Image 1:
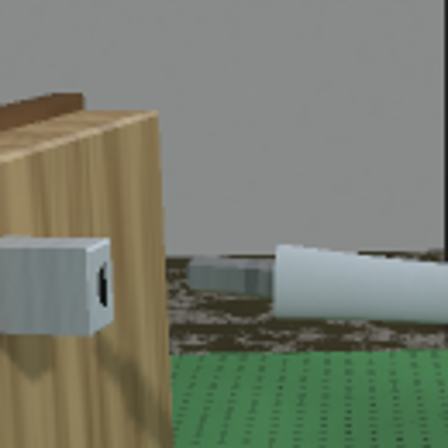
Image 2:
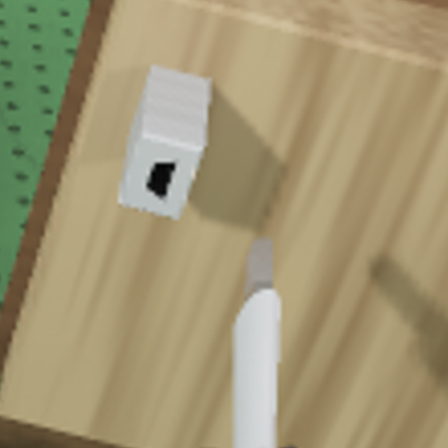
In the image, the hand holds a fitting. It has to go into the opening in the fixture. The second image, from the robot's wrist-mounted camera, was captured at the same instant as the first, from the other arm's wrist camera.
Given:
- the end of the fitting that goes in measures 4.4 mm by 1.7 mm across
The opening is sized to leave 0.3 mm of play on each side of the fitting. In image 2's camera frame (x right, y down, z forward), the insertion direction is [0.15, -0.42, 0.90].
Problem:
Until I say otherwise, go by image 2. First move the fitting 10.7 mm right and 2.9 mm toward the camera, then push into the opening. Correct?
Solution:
No. That move goes the wrong way. Swing the fitting's back end 4.0° toward the camera, pivoting on its tip. Shift the fitting 10.7 mm left and 2.9 mm toward the camera. Then push it straight in.
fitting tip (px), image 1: [188, 274]
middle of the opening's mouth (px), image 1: [102, 286]
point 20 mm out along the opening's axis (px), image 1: [274, 291]
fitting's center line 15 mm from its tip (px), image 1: [314, 284]
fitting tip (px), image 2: [257, 246]
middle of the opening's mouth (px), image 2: [160, 178]
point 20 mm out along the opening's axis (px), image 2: [143, 301]
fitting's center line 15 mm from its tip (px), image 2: [256, 351]
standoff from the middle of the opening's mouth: 6.4 mm
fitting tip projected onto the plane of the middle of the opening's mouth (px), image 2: [259, 209]
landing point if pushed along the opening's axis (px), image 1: [137, 273]
